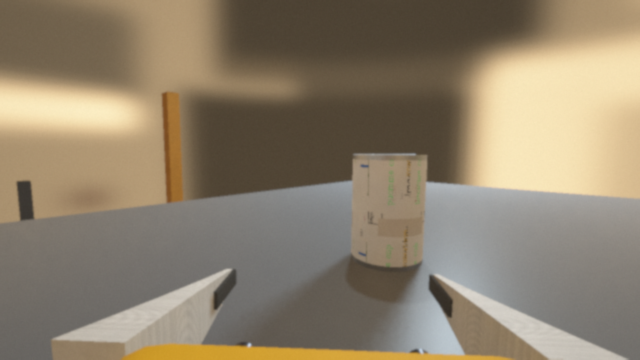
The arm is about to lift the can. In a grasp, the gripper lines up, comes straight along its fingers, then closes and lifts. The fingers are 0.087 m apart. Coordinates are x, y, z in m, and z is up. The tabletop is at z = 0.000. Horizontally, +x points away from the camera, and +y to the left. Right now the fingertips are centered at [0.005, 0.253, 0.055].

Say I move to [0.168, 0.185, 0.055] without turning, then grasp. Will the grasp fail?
No.

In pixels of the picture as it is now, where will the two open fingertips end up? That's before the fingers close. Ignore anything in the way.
[348, 207] and [434, 209]

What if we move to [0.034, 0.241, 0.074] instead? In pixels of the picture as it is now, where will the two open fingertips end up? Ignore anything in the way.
[272, 220] and [432, 223]

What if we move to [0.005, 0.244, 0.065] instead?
[256, 254] and [449, 259]

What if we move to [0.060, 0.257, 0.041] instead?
[255, 259] and [389, 263]

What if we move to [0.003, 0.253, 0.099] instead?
[233, 180] and [435, 183]

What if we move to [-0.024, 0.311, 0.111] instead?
[36, 152] and [293, 154]

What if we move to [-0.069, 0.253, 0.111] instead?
[110, 159] and [612, 164]

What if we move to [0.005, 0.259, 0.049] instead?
[224, 289] and [415, 294]

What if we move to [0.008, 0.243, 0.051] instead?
[259, 282] and [448, 287]
